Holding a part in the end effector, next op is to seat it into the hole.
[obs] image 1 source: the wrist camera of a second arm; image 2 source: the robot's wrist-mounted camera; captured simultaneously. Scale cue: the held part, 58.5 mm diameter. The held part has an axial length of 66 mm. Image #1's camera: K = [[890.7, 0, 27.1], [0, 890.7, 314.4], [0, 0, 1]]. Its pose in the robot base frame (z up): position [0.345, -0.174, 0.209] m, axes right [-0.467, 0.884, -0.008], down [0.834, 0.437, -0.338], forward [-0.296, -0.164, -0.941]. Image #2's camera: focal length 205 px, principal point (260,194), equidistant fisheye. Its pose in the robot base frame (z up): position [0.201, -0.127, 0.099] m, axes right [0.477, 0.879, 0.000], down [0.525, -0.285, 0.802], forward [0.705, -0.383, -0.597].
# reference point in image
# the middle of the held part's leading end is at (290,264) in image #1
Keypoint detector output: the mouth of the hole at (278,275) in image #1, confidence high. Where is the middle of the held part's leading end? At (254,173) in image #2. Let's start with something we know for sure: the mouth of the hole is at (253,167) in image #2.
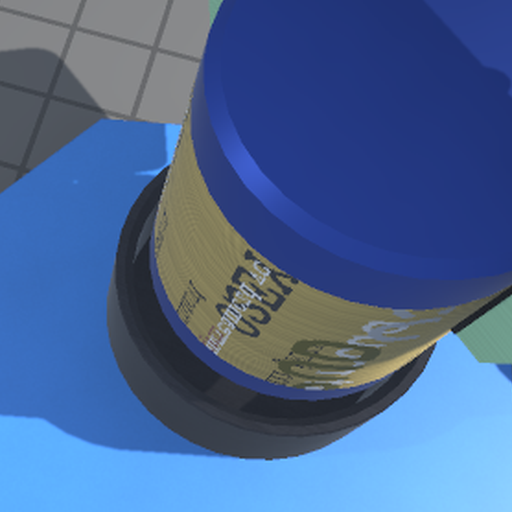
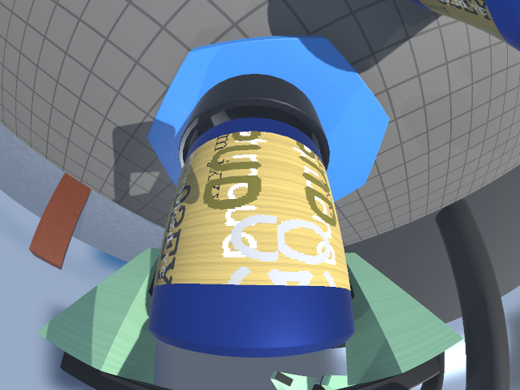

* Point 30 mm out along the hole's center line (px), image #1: (322,211)
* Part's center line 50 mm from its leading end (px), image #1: (379,136)
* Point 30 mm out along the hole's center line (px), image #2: (252,227)
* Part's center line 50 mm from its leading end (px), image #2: (251,295)
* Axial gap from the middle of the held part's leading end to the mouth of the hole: 4.8 mm
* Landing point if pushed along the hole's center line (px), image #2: (254,165)
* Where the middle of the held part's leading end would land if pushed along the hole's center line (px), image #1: (284,273)
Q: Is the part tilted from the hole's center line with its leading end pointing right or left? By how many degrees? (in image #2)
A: 0°
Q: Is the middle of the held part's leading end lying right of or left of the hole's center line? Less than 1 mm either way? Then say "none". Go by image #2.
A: none
